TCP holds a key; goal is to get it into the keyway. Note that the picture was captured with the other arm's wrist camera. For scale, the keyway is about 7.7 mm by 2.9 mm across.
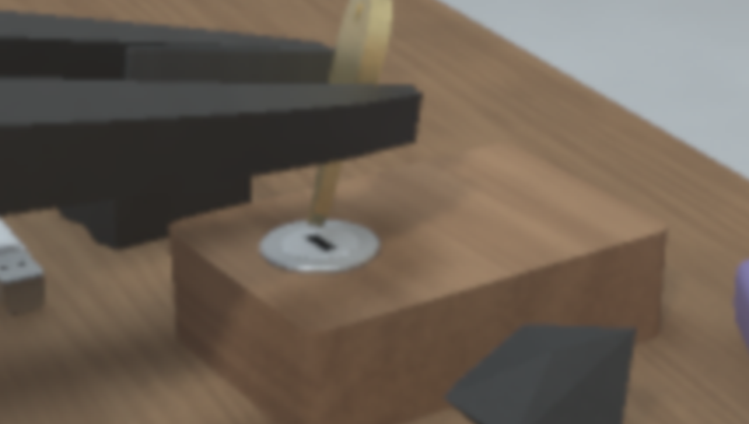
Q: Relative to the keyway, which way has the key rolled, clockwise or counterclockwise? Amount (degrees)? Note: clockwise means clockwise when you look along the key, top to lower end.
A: Hard to tell from this view: probably between 52 deg clockwise and 14 deg clockwise. A closer look or another angle would help.
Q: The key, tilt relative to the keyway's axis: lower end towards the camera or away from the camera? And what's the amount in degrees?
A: Towards, 9 deg
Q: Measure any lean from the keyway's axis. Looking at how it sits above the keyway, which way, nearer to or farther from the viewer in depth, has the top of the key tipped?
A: Away from the viewer
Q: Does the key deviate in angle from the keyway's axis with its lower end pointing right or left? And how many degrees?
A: Left, 16 deg
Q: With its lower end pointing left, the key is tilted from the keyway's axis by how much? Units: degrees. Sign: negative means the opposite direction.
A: +16
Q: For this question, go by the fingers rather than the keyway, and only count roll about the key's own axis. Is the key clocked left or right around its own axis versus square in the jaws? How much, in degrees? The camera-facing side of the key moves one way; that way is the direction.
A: Can't tell exactly from this view: somewhere between 54 deg left and 16 deg left. I'd look again from closer, or from another side.
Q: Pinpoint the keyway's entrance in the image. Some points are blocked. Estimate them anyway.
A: (320, 243)
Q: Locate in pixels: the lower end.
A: (314, 224)
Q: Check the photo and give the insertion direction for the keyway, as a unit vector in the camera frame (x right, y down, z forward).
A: [-0.02, 0.90, 0.43]
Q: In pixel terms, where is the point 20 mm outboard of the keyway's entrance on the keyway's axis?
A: (317, 134)
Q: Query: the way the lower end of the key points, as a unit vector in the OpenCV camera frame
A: [-0.27, 0.93, 0.25]
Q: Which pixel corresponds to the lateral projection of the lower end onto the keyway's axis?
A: (319, 229)
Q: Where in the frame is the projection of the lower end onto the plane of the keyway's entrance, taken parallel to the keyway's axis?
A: (314, 238)
